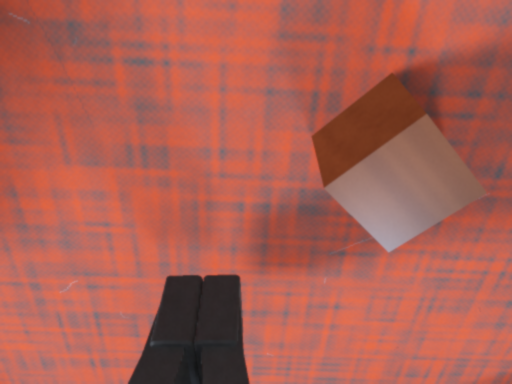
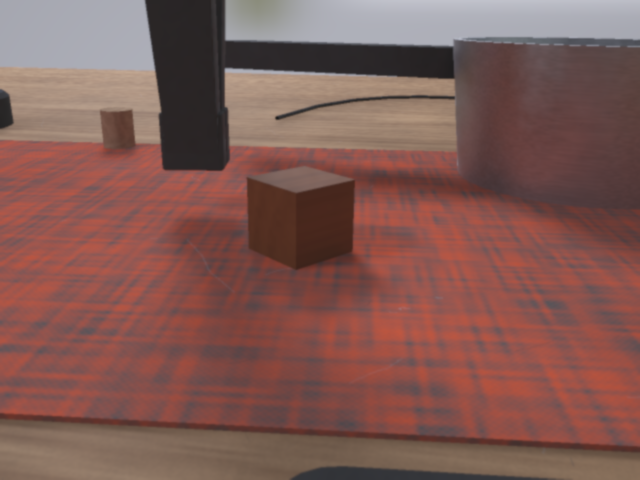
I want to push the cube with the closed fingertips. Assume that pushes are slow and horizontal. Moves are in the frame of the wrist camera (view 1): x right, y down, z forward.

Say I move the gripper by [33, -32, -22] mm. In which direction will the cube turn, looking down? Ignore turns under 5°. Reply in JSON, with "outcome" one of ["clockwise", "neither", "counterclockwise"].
{"outcome": "clockwise"}
